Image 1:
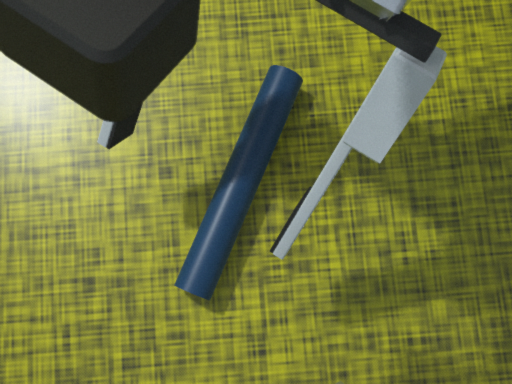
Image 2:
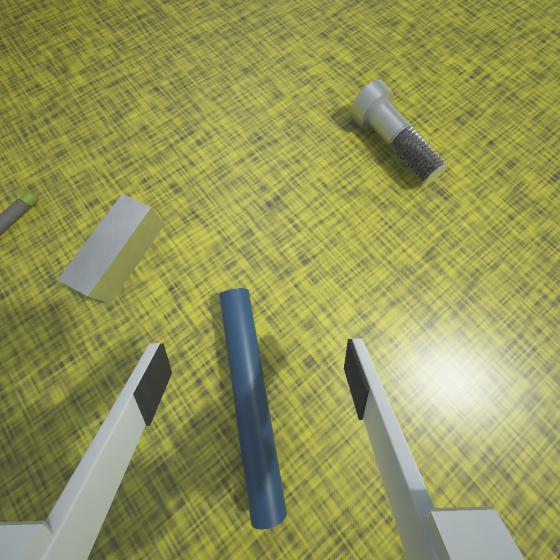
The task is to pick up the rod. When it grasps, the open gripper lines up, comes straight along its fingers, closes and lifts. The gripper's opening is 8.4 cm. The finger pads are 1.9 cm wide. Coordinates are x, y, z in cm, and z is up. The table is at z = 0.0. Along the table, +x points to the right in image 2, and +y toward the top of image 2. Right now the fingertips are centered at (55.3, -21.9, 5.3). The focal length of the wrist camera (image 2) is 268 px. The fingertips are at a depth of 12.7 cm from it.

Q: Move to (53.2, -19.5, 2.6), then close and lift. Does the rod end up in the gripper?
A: No

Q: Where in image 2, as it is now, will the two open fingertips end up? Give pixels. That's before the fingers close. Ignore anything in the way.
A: (156, 316) and (297, 312)

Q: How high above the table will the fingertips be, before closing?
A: 2.6 cm

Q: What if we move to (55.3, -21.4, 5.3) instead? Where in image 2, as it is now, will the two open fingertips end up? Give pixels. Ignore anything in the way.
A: (169, 346) and (344, 342)

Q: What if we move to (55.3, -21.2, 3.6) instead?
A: (182, 345) and (337, 341)

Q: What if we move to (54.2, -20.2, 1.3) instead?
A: (180, 330) and (312, 327)
